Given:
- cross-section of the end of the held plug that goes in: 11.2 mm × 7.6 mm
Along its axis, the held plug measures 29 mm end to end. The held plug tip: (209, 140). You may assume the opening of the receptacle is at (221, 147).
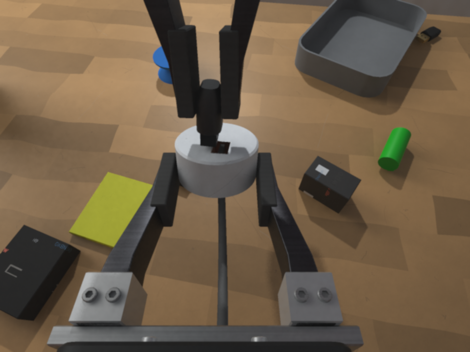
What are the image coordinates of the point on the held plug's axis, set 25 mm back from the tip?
(210, 91)

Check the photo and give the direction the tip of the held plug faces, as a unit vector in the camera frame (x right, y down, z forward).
[-0.06, 0.76, 0.65]

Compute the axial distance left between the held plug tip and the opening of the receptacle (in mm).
2.2 mm

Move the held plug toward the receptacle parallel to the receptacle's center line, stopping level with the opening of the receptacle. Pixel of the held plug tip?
(209, 144)

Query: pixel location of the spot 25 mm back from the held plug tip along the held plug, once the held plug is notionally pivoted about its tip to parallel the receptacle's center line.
(208, 90)

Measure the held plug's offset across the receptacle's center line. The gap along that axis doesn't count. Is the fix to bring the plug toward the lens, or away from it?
Toward the lens, 3.1 mm.

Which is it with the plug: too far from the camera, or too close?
Too far from the camera, 3.1 mm.

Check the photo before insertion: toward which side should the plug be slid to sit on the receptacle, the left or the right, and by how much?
The right, 5.5 mm

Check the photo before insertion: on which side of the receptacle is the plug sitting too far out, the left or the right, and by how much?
The left, 5.5 mm

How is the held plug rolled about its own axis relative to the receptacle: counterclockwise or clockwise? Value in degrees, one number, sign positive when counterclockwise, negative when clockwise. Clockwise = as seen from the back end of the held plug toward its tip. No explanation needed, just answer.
2

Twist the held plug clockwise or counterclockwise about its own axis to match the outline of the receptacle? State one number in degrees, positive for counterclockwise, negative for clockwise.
-2

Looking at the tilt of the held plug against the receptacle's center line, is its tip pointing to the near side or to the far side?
far side

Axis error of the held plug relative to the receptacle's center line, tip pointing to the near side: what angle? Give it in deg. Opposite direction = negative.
-4

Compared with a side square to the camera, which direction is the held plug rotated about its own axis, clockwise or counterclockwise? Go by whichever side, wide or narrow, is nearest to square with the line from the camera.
clockwise
